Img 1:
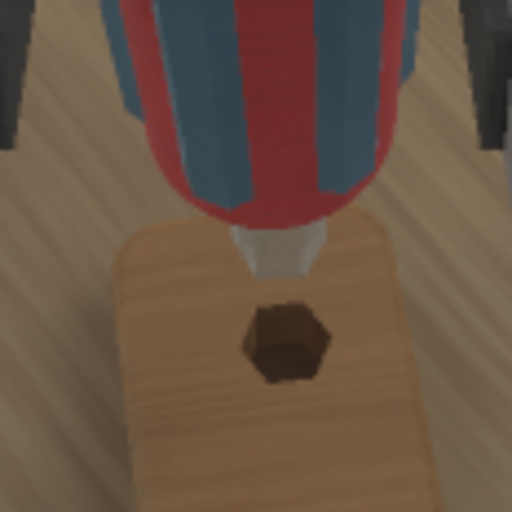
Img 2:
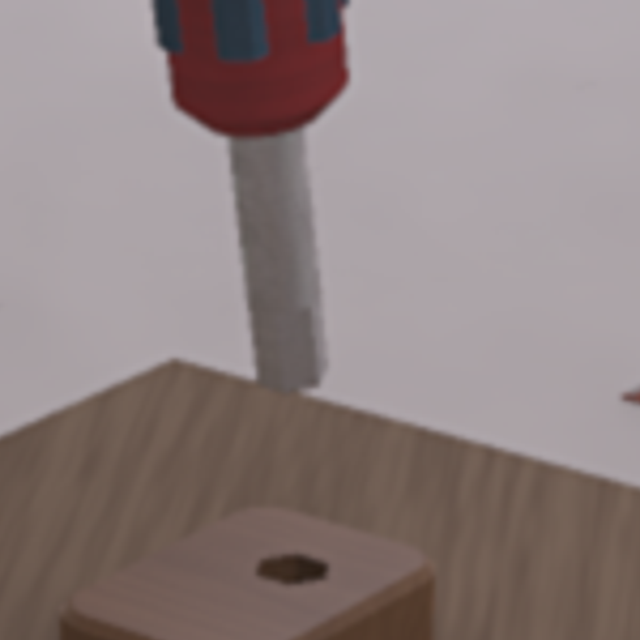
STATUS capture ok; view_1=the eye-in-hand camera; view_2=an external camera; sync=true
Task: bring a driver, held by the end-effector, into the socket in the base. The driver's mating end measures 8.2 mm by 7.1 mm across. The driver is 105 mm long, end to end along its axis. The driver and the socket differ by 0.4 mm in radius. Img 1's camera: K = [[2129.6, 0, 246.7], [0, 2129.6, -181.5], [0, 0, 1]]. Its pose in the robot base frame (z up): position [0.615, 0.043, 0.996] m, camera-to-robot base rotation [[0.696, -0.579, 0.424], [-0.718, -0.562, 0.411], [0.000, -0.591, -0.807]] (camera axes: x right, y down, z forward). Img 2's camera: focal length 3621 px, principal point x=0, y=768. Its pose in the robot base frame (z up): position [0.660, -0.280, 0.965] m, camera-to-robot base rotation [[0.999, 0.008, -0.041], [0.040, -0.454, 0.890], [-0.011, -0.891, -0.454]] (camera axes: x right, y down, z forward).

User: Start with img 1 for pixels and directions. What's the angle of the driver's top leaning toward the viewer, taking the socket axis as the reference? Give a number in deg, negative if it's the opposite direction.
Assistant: +8
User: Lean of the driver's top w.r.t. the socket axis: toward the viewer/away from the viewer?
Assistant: Toward
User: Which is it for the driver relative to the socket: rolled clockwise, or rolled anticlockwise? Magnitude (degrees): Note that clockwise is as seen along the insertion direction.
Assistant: Clockwise, 8°
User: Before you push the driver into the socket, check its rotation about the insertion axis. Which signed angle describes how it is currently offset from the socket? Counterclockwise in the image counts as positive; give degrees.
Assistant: -8°
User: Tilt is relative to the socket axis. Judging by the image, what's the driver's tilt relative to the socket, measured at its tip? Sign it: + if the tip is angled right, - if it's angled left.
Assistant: 2°
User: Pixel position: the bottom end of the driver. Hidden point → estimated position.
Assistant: x=279, y=240
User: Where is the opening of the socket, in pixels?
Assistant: x=286, y=342
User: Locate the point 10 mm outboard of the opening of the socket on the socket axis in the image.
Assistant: x=287, y=300
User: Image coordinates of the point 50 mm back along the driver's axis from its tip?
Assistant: x=264, y=26
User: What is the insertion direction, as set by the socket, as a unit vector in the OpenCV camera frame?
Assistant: [0.00, 0.59, 0.81]
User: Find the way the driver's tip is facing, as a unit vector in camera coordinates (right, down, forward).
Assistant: [0.04, 0.47, 0.88]
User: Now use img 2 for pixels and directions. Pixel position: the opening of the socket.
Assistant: x=292, y=569
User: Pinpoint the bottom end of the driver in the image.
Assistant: x=293, y=380
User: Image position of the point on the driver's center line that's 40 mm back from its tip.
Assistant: x=254, y=36
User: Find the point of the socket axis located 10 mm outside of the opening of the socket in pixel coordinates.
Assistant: x=294, y=487
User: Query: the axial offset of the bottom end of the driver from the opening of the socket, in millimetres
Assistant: 22.5 mm
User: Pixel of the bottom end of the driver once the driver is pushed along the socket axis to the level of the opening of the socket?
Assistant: x=288, y=566
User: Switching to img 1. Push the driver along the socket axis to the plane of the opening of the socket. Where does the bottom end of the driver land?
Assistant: x=277, y=340
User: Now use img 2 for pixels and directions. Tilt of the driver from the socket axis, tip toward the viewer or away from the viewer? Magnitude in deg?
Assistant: Away, 5°
